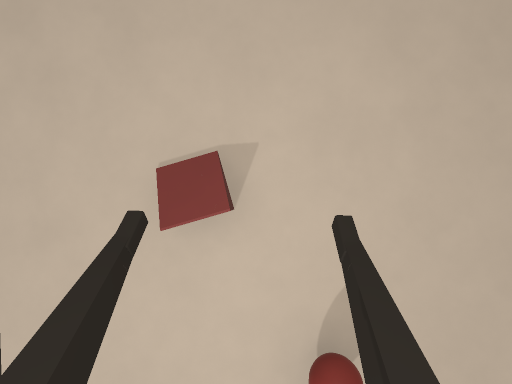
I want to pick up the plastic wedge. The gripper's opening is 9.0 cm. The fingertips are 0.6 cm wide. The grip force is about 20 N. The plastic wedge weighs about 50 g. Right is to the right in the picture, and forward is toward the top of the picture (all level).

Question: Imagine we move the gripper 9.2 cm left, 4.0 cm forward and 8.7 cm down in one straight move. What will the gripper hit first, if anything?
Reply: Nothing

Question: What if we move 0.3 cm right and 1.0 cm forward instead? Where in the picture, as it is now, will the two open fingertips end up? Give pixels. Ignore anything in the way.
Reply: (153, 196) and (339, 200)

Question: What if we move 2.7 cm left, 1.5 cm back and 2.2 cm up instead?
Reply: (54, 258) and (280, 264)

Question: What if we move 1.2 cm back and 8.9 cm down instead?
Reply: (194, 223) and (302, 225)

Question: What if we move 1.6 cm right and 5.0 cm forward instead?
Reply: (179, 114) and (365, 117)

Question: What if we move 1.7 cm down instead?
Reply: (160, 214) and (324, 218)

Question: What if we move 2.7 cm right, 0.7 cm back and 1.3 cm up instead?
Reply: (194, 235) and (404, 240)

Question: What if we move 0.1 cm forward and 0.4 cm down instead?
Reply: (150, 214) and (330, 218)

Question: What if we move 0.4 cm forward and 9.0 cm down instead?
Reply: (194, 204) and (302, 206)
